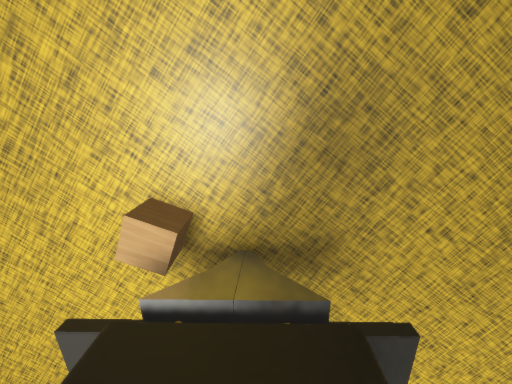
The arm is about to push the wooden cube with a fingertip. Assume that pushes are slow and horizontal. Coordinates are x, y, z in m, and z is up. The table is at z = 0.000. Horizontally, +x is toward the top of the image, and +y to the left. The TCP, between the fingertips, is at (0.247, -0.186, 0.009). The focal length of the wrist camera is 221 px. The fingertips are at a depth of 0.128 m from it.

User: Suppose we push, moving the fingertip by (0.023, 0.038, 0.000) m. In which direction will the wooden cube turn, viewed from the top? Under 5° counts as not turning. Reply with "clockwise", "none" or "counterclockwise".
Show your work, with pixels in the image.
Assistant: The push goes from (246, 259) to (177, 223).
In the image, it goes mostly left.
The center of mass is at (157, 234). Projected to the push's height, it's at (160, 230).
The push's line passes above the center of mass.
Pushing left, above the center of mass, turns it counterclockwise.
Answer: counterclockwise

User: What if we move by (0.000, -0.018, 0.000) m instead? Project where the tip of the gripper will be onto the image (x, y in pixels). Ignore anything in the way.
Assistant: (277, 260)

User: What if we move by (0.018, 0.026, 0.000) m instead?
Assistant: (200, 231)

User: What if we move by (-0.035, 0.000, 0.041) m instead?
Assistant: (240, 382)
